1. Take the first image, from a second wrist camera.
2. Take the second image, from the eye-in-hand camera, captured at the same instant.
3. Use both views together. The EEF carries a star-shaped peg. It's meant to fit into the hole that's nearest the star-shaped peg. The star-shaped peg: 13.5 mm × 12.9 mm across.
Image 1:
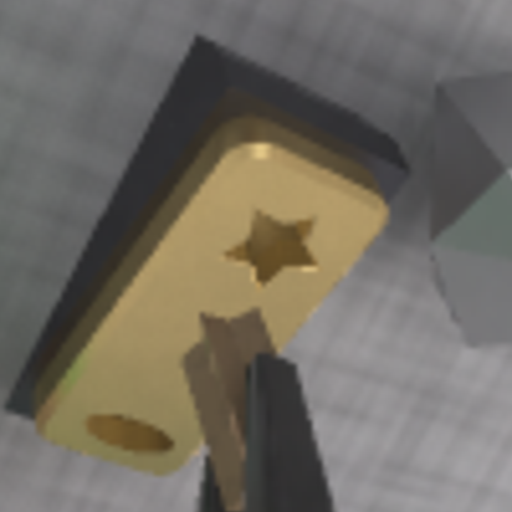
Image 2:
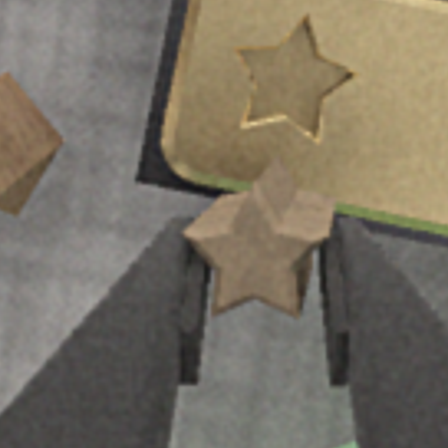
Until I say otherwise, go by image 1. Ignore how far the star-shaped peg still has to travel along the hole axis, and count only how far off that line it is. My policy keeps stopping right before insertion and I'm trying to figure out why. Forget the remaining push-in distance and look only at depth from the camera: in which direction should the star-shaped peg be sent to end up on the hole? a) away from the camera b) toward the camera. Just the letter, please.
a
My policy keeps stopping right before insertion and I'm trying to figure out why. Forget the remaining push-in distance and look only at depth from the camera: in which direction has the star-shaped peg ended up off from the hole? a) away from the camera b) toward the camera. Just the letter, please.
b
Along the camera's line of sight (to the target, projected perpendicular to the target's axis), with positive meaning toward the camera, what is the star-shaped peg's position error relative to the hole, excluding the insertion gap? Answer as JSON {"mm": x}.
{"mm": 10.8}
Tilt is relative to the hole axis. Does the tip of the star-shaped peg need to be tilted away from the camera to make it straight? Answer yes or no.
no
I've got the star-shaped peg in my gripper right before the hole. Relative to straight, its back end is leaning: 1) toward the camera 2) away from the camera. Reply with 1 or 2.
1
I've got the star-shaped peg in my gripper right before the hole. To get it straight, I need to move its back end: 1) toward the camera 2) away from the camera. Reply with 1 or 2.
2
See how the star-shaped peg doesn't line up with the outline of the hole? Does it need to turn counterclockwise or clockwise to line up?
clockwise
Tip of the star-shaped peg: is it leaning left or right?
Left.
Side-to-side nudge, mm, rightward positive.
10.5 mm
